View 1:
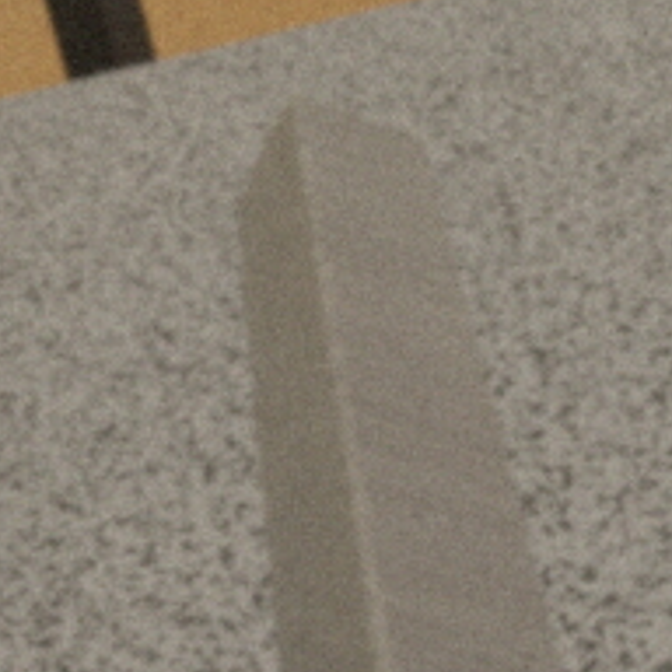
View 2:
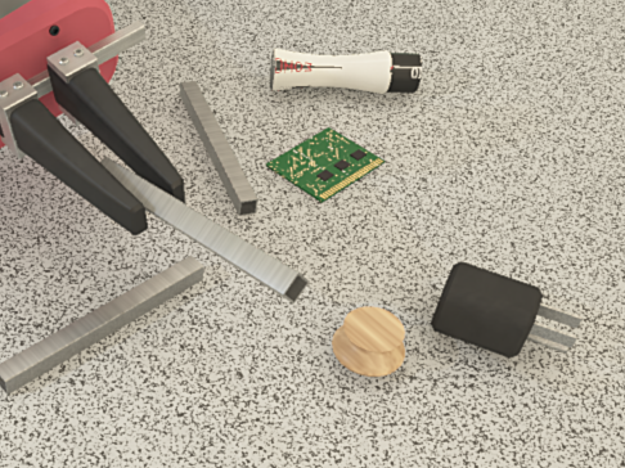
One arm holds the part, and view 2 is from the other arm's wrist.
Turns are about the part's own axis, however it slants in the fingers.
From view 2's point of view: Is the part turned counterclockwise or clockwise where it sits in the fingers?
Counterclockwise
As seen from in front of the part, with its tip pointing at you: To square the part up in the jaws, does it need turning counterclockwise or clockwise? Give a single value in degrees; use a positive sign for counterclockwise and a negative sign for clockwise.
-29
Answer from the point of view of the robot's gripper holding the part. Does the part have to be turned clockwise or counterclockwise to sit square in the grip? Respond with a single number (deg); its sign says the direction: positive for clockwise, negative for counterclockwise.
-29
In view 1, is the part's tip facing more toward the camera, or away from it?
Away
